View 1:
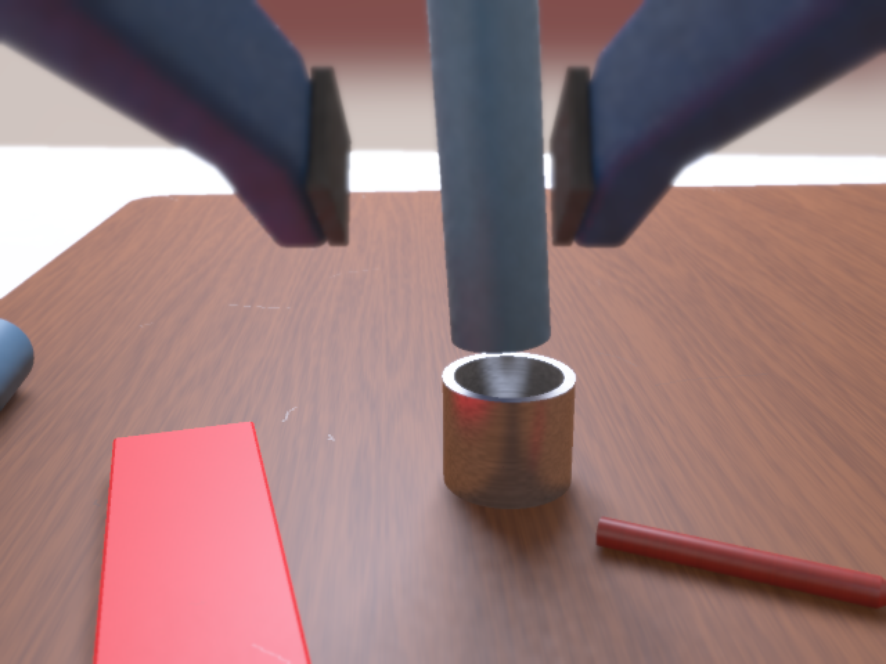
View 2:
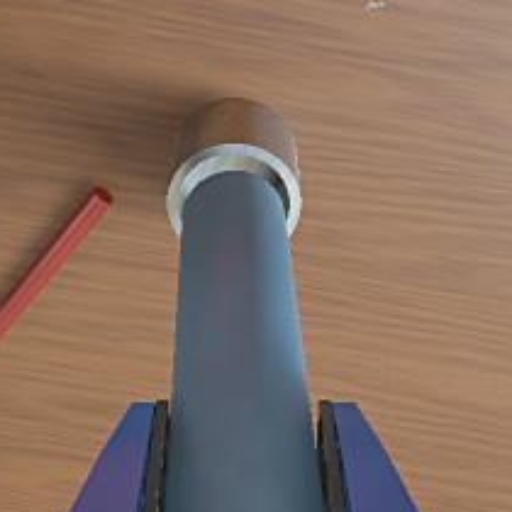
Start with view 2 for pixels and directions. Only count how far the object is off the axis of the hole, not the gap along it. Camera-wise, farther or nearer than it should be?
Nearer
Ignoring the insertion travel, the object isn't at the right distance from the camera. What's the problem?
It's too close to the camera.
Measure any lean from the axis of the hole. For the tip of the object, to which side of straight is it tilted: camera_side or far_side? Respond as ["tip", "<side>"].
["tip", "far_side"]
